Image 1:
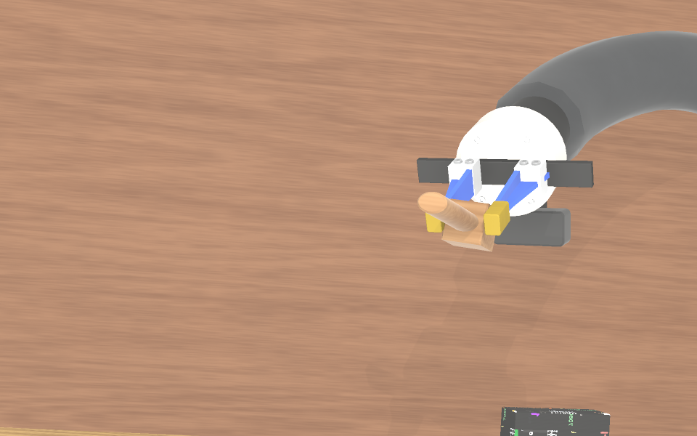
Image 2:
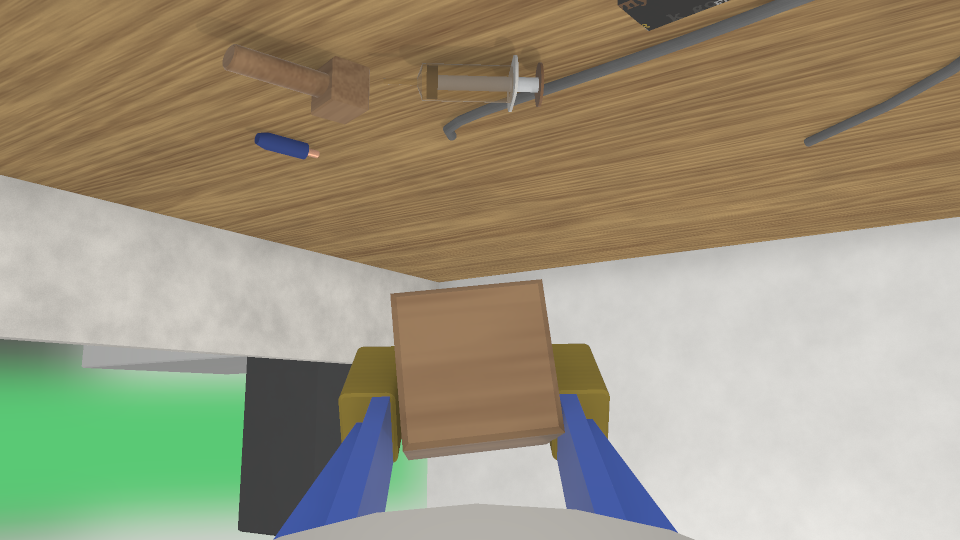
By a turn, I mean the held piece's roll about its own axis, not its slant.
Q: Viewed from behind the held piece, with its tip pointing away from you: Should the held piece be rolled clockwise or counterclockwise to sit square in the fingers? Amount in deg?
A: 6° clockwise
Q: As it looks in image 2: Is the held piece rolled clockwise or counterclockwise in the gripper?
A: counterclockwise
